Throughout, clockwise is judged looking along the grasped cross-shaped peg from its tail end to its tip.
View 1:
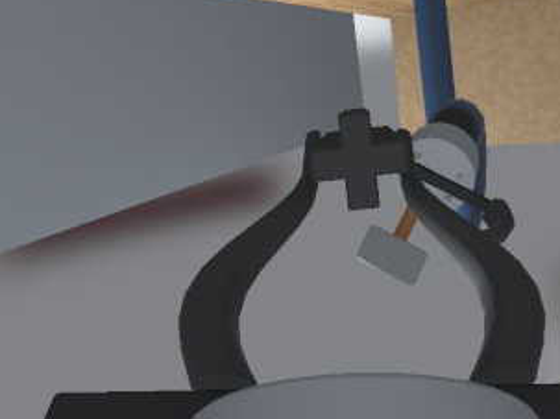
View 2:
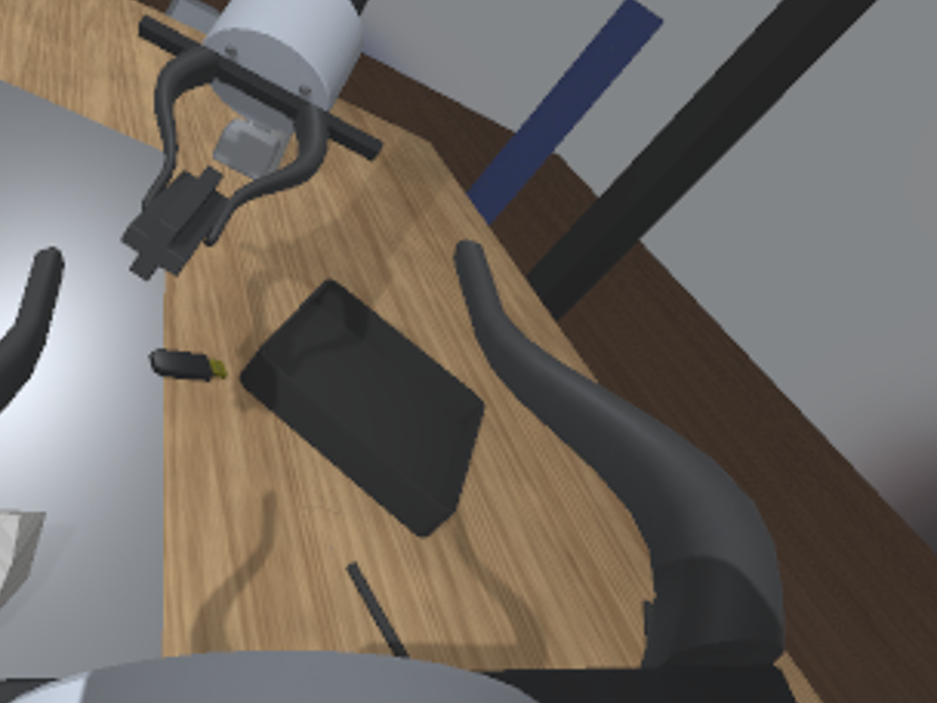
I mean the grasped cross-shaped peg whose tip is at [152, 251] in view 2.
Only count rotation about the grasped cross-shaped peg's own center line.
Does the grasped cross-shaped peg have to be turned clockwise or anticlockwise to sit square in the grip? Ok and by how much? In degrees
Clockwise, 5 deg
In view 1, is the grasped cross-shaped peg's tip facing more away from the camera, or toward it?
Away
